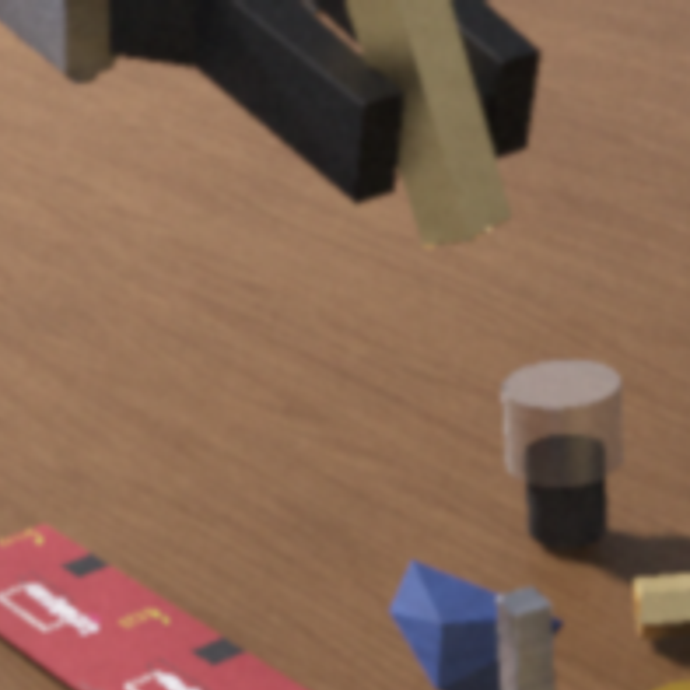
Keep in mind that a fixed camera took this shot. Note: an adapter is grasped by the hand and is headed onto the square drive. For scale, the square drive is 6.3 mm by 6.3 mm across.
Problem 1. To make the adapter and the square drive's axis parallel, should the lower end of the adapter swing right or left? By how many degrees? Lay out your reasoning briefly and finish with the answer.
Lower end at (465, 225)
20 mm back along its center line: (421, 79)
If it were straight, that would be at (455, 72)
The difference has a component of 34.3 px left
At about 7.83 px/mm, that's 34.3 / 7.83 = 4.4 mm
Its upper end leans asin(4.4 / 20) = 13° that way, so its lower end points right
So: 13° left
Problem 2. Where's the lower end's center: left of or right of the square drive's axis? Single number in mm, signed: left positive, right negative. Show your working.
Lower end at (465, 225), square drive at (523, 597)
Gap along the axis ≈ 58.9 mm
Pushed straight on, it lands at (490, 615)
Its miss has a component of 33.5 px left
Scale that way ≈ 6.8 px/mm
Offset = 33.5 / 6.8 = 4.9 mm
So: +4.9
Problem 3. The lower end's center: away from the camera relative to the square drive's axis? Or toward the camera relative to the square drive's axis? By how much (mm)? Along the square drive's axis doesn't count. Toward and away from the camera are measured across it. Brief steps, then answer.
Lower end at (465, 225), square drive at (523, 597)
Gap along the axis ≈ 58.9 mm
Pushed straight on, it lands at (490, 615)
Its miss has a component of 14.7 px toward the camera
Scale that way ≈ 3.22 px/mm
Offset = 14.7 / 3.22 = 4.6 mm
So: 4.6 mm toward
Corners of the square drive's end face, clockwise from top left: (499, 595), (531, 586), (547, 600), (514, 609)
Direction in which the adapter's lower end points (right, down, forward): [0.32, 0.79, 0.52]
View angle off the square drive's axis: 62°
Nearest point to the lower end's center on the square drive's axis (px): (501, 210)
